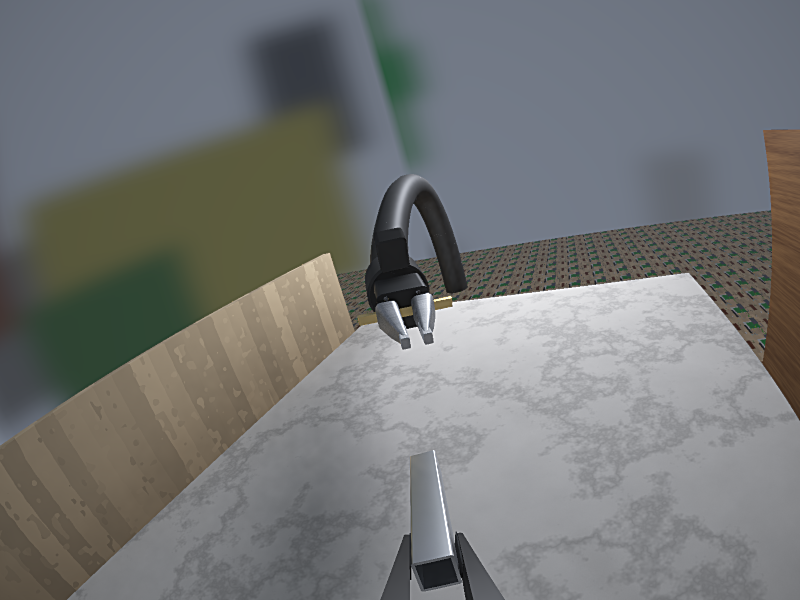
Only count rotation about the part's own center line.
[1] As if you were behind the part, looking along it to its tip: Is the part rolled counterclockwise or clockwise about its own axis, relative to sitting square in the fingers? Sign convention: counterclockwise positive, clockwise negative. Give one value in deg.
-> +15

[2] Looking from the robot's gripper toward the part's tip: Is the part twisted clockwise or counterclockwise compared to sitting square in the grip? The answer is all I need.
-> counterclockwise

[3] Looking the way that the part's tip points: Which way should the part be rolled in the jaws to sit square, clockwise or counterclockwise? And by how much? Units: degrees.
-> clockwise, 15°

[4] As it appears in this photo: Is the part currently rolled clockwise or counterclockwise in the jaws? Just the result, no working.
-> counterclockwise
